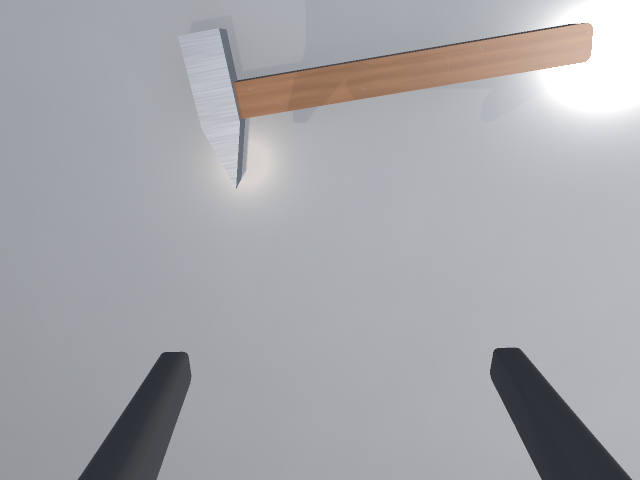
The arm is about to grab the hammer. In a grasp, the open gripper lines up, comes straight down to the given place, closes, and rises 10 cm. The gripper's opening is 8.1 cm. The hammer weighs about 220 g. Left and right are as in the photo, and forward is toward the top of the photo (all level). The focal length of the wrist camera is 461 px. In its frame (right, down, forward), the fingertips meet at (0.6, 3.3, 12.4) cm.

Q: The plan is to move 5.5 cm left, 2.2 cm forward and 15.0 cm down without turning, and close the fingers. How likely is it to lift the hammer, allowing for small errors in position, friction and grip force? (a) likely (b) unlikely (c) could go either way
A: c
